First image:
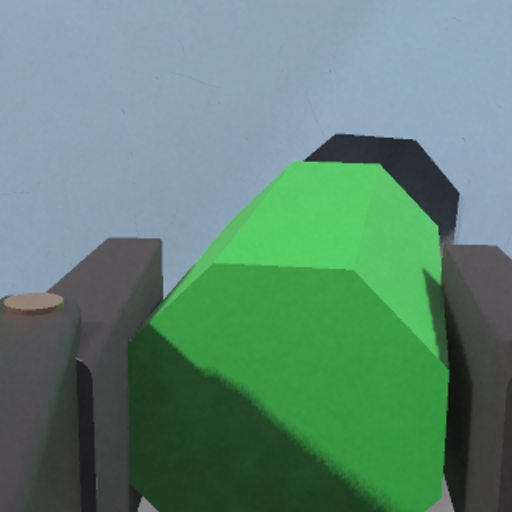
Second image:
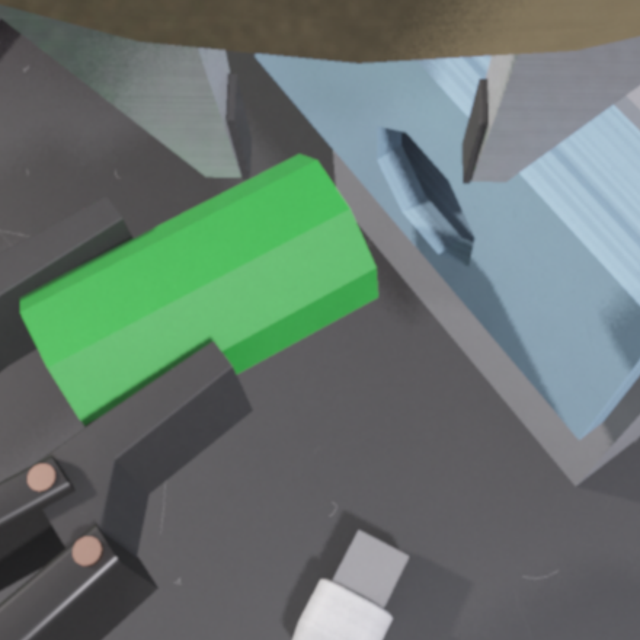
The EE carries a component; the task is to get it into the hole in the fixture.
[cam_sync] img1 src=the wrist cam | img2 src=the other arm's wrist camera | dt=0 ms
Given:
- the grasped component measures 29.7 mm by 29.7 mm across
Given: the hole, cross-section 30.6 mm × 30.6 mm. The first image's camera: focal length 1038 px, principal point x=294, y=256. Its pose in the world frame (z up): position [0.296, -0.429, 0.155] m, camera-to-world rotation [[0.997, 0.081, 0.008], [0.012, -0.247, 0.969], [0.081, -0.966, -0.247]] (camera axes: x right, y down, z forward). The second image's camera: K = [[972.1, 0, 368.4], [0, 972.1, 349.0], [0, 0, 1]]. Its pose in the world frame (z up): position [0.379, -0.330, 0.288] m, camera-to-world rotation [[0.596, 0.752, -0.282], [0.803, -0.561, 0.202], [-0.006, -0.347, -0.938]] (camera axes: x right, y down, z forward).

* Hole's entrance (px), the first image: x=366, y=230
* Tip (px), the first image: x=333, y=263
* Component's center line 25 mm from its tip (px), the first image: x=317, y=313
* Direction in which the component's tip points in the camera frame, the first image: [0.12, -0.24, 0.96]
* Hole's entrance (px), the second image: x=423, y=197
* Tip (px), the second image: x=338, y=225
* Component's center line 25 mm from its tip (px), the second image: x=226, y=285
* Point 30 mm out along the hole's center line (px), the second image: x=299, y=280
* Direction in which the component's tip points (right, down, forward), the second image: [0.86, -0.48, 0.17]
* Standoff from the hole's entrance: 16.7 mm
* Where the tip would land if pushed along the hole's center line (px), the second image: x=406, y=181
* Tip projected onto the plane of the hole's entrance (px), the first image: x=331, y=237
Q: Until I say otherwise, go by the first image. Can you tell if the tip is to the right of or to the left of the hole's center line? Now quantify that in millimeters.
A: 5.7 mm left
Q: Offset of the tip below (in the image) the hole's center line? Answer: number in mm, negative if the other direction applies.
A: 1.1
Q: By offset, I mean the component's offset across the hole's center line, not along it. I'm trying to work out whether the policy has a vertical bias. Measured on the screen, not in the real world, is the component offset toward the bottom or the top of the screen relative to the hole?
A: Bottom
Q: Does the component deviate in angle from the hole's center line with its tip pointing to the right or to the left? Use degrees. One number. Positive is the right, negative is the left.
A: 6
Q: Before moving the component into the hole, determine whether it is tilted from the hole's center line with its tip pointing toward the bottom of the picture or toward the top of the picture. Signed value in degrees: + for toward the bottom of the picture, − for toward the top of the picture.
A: 0
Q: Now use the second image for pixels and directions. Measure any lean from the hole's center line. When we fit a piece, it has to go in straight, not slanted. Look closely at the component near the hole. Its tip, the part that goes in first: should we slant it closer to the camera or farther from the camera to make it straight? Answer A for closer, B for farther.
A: B
